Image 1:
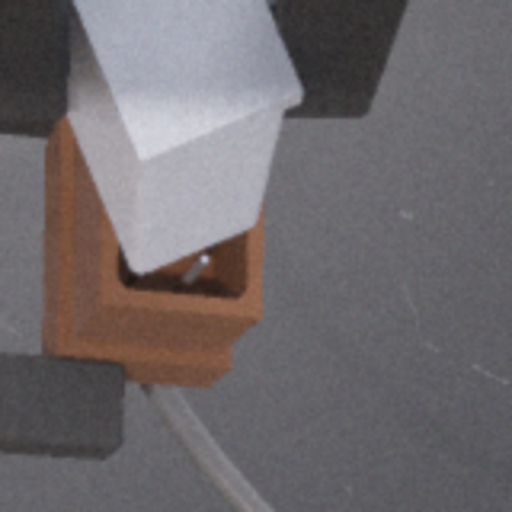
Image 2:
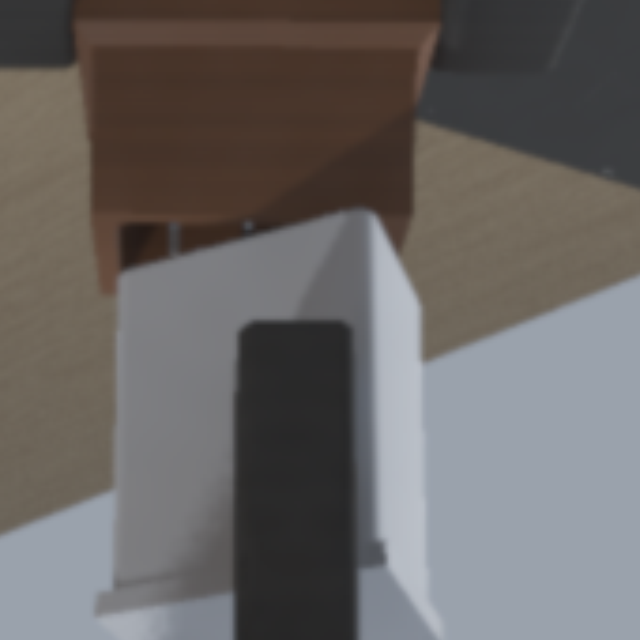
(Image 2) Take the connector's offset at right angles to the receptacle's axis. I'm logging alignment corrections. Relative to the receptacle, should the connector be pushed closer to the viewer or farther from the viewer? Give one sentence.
It should be pushed farther from the viewer.
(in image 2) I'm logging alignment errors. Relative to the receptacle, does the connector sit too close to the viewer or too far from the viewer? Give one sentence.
It sits too close to the viewer.
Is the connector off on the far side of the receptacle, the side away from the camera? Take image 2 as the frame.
No
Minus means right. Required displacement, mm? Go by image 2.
2.0 mm
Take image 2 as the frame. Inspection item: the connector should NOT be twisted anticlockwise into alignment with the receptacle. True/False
True
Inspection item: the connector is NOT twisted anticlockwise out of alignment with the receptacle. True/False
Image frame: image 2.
False
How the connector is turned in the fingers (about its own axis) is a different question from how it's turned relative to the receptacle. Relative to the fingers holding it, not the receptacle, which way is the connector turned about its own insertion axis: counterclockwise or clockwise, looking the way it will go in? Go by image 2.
Counterclockwise
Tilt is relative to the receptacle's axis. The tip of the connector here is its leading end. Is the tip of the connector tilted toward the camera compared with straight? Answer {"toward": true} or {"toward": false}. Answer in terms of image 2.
{"toward": false}
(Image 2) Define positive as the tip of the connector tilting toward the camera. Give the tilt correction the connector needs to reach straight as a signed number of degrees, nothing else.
15.0
